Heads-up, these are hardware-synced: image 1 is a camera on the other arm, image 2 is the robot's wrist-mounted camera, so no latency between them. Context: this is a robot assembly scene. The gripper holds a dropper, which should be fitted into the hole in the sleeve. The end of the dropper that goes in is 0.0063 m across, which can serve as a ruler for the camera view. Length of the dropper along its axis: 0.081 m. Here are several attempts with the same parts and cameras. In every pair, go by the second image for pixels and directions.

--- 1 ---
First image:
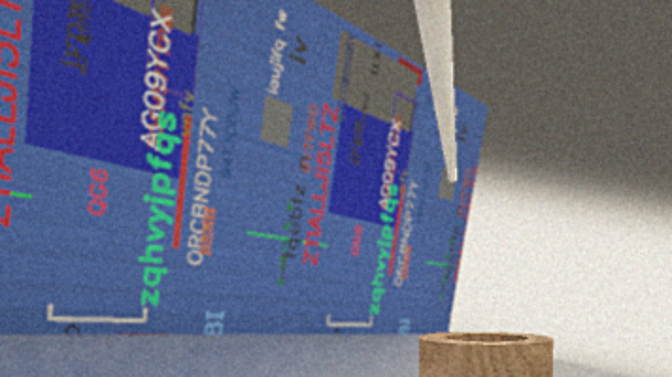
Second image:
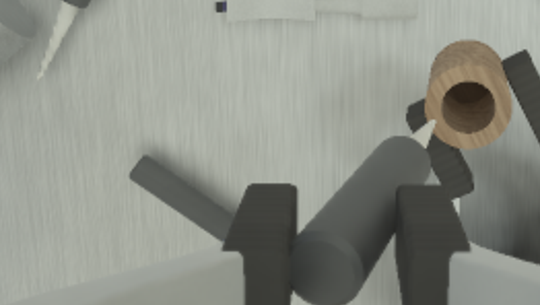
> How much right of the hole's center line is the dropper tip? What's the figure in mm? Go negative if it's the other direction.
-8

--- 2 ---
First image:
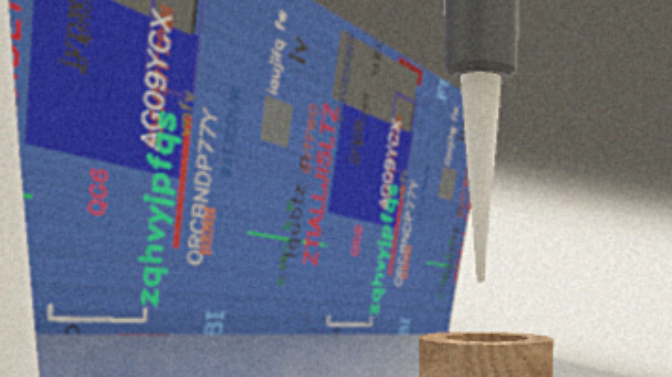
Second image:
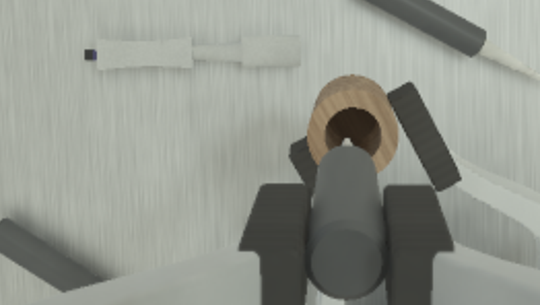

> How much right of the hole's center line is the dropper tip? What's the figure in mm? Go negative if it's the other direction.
-1

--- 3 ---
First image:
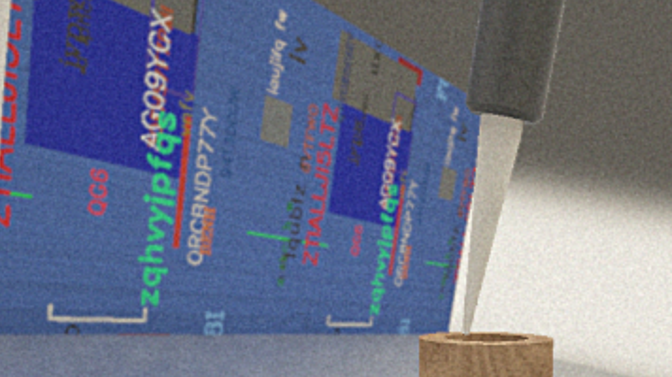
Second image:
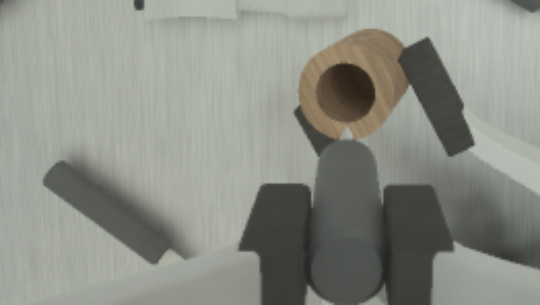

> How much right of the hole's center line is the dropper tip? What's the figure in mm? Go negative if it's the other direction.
1

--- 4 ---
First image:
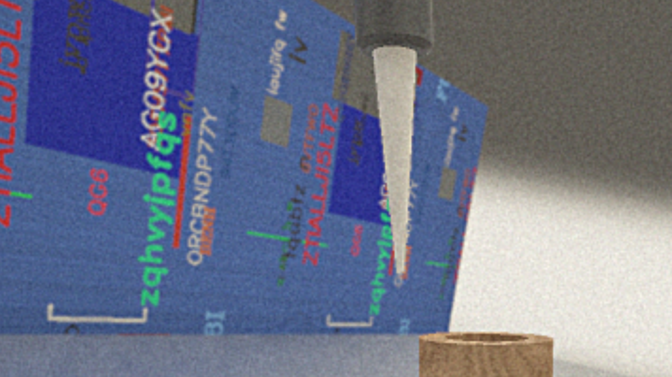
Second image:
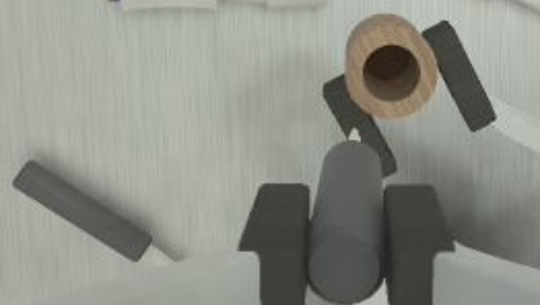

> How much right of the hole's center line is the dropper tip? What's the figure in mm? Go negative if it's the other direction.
-9

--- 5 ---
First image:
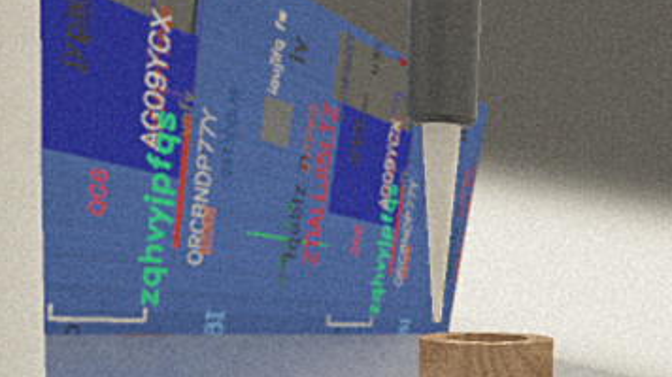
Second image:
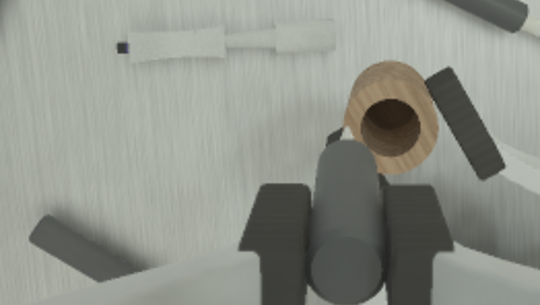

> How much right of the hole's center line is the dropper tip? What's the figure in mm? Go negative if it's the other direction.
-10
